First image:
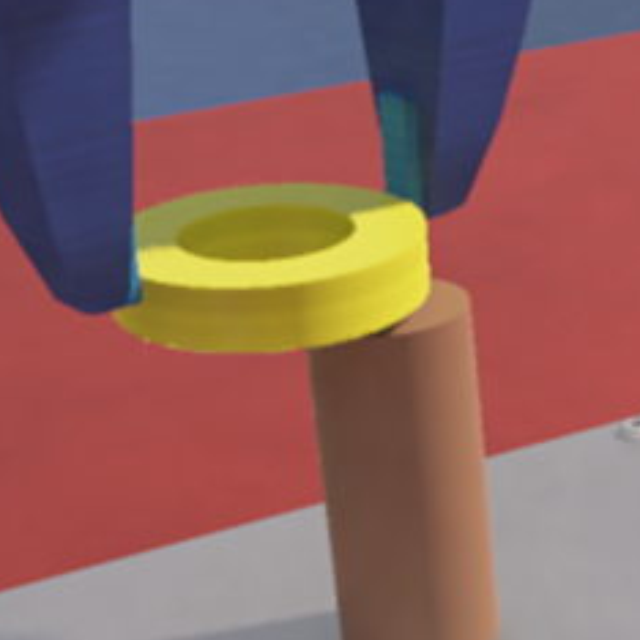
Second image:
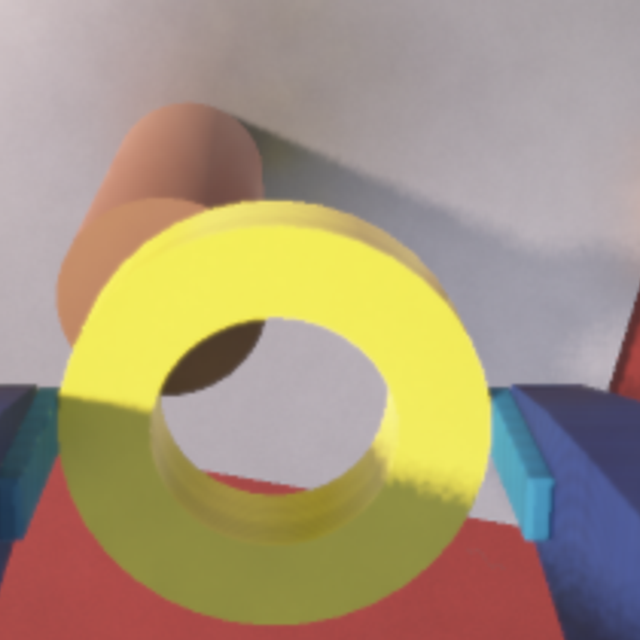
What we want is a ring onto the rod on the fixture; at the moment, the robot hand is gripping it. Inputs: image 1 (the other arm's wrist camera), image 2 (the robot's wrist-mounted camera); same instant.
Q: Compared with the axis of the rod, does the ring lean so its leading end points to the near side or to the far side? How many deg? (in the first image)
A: 0°
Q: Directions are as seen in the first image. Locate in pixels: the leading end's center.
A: (271, 296)
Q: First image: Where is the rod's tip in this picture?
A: (385, 306)
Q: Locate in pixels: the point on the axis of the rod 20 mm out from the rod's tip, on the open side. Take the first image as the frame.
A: (368, 147)
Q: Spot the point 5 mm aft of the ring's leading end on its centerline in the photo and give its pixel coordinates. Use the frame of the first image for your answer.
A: (267, 257)
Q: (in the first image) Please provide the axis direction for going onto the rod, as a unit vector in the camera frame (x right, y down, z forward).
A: [0.08, 0.91, 0.40]
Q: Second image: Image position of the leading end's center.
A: (274, 391)
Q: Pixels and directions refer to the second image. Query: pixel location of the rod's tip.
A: (162, 299)
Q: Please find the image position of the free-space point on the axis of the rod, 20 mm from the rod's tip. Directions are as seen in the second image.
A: (141, 401)
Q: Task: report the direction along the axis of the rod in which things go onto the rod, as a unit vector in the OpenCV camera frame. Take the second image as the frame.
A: [-0.03, -0.22, 0.98]
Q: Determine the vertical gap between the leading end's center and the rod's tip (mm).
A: 2
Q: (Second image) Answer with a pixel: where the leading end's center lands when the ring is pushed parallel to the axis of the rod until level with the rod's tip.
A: (273, 380)
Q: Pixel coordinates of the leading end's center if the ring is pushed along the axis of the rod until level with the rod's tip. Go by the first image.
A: (273, 314)
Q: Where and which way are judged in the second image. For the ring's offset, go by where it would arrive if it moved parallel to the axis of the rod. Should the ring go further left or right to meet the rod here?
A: left
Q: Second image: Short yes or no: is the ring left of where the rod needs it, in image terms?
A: No
